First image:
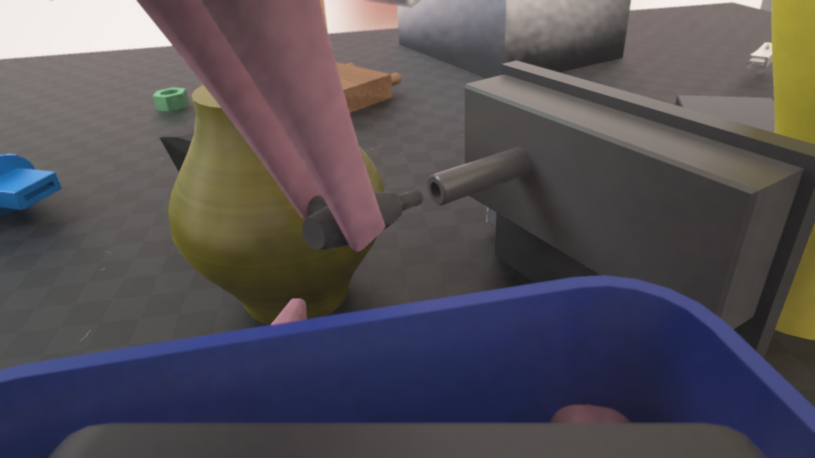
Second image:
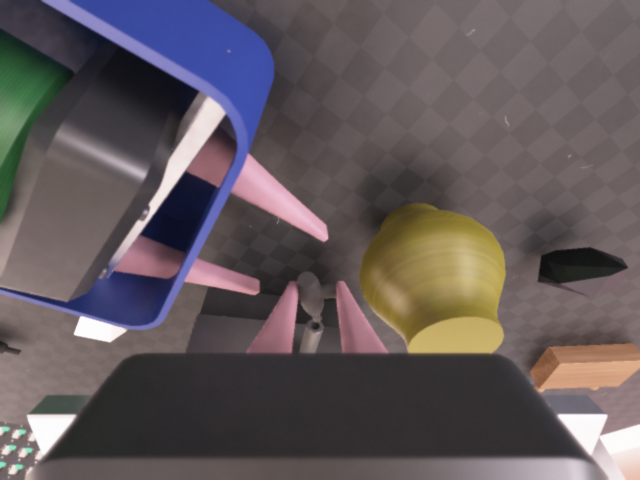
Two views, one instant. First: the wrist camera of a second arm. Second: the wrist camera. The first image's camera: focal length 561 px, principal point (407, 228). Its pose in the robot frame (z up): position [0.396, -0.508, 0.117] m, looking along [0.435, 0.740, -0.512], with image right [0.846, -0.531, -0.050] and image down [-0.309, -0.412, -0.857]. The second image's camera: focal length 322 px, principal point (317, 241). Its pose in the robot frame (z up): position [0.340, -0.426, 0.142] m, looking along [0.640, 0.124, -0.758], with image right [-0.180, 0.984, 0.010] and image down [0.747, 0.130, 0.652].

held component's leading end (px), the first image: (417, 197)
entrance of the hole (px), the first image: (435, 190)
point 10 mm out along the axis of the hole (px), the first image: (401, 201)
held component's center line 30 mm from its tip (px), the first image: (326, 229)
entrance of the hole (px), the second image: (315, 325)
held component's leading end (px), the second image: (317, 318)
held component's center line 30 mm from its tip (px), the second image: (307, 284)
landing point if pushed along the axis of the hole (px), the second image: (315, 325)
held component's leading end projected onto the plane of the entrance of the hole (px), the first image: (435, 190)

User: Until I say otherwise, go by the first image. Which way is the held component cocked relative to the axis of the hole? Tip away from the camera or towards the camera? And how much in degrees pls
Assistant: away, 20.1 deg

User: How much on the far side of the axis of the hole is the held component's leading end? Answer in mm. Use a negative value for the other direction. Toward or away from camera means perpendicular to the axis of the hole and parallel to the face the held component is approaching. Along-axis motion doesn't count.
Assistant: 0.1
